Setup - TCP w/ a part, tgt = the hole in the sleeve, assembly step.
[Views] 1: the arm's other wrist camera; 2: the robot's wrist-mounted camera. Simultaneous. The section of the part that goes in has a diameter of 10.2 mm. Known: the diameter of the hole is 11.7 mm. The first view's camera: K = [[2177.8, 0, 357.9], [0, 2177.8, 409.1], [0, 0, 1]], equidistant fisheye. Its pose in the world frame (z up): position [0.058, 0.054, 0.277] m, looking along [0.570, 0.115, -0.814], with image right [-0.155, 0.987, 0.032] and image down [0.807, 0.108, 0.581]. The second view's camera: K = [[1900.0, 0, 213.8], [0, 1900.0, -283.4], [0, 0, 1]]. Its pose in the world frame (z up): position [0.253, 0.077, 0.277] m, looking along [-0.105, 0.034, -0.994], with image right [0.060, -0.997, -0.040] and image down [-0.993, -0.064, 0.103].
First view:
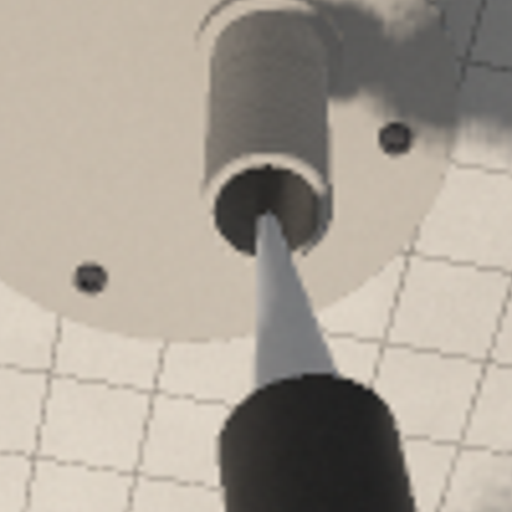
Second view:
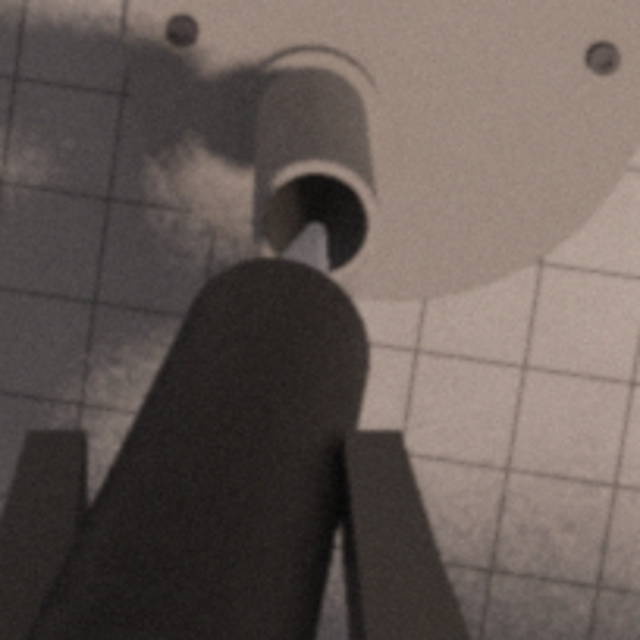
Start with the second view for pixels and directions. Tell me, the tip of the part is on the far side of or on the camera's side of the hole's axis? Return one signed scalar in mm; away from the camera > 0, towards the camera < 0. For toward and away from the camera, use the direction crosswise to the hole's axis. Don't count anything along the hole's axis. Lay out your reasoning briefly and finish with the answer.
The second view: tip at [315, 232], hole at [315, 223]
The first view: tip at [267, 221], hole at [267, 211]
Let g be the gap along the axis, d the offset away from the second view's camera, and s the offset to the right in the second view
s ≈ 0.0 mm
In the second view it looks 0.9 mm out along the axis: 0.36 g + 0.93 d = 0.9
In the first view it looks 1.0 mm out along the axis: 0.5 g - 0.86 d - 0.02 s = 1.0
Solving: g = 2.2 mm, d = 0.1 mm
=> +0.1
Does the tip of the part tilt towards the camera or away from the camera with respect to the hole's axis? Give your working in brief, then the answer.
Tip at [315, 232]
50 mm back along its center line: [255, 409]
If it were straight, that would be at [323, 456]
The difference has a component of 45.4 px towards the camera
At about 11.51 px/mm, that's 45.4 / 11.51 = 3.9 mm
Its back end leans asin(3.9 / 50) = 4° that way, so its tip points away from the camera
=> Away
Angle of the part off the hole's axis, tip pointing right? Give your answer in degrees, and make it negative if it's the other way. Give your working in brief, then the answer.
Tip at [315, 232]
50 mm back along its center line: [255, 409]
If it were straight, that would be at [323, 456]
The difference has a component of 66.6 px left
At about 12.04 px/mm, that's 66.6 / 12.04 = 5.5 mm
Its back end leans asin(5.5 / 50) = 6° that way, so its tip points right
=> +6
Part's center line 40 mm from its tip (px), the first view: [312, 469]
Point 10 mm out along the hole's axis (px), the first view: [266, 260]
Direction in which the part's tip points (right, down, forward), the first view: [-0.14, -0.64, 0.75]
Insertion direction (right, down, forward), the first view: [-0.03, -0.58, 0.81]
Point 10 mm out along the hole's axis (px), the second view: [316, 258]
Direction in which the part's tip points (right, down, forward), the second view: [0.15, -0.03, 0.99]
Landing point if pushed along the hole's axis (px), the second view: [315, 224]
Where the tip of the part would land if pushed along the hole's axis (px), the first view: [267, 211]
